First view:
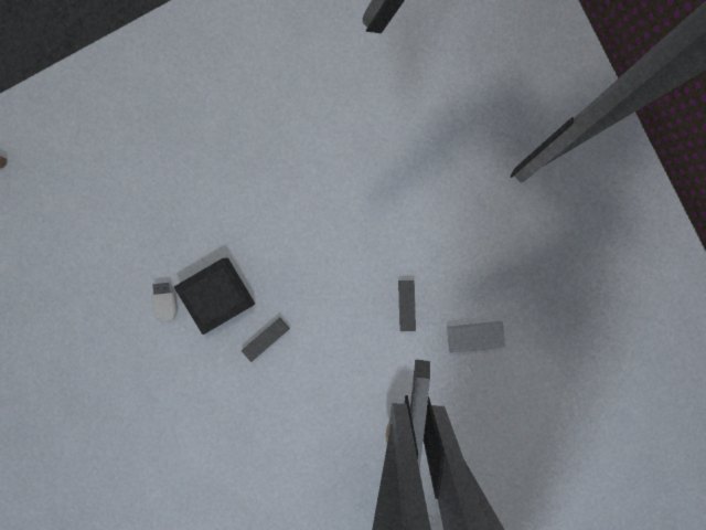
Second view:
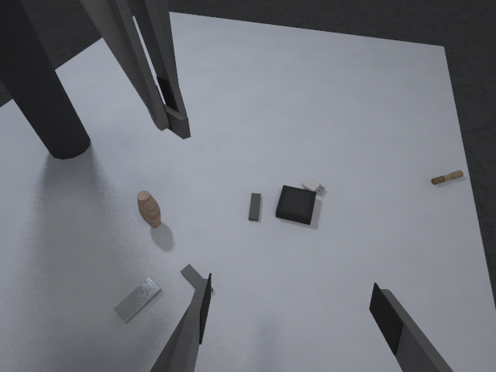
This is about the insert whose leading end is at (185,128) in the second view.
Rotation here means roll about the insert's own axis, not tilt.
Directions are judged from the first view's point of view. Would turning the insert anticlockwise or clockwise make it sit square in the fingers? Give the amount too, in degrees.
9 degrees anticlockwise

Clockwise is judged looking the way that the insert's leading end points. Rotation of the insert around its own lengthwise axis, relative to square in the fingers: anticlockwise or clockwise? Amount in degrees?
9 degrees anticlockwise

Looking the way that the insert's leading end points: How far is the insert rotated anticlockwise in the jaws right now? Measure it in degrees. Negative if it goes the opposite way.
9
